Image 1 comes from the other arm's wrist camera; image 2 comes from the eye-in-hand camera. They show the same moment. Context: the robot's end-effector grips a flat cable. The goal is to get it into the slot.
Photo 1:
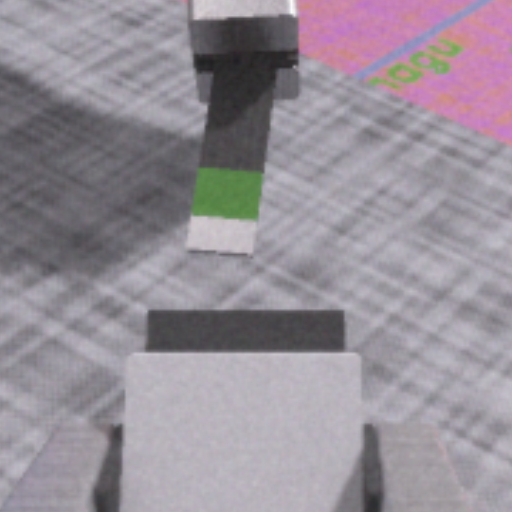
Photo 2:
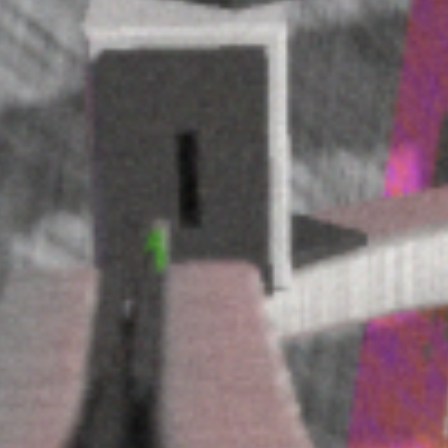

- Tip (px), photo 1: (219, 253)
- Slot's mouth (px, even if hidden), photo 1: (249, 338)
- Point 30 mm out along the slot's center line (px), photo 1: (253, 87)
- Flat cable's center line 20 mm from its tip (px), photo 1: (242, 94)
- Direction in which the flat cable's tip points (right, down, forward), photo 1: [-0.10, 0.94, -0.34]
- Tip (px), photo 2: (163, 266)
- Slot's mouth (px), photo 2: (186, 182)
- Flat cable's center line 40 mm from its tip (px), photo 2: (119, 421)
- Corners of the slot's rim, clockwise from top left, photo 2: (175, 135), (194, 134), (197, 229), (178, 229)
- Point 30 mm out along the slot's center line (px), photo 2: (174, 310)
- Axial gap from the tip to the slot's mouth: 10.6 mm
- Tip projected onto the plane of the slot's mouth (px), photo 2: (168, 224)
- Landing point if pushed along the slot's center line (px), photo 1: (217, 344)

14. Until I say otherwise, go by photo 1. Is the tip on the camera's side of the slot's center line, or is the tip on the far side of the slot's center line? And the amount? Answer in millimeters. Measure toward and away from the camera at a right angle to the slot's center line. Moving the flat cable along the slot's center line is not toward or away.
Far side, 1.8 mm

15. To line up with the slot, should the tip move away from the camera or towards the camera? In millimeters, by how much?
Towards, 1.8 mm

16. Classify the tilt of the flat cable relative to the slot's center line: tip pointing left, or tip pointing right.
Left

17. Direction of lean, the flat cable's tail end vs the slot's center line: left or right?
Right

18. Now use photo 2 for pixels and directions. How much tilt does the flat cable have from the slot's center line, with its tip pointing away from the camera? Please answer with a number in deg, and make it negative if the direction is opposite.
6

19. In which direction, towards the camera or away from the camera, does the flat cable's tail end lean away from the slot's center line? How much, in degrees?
Towards, 6°
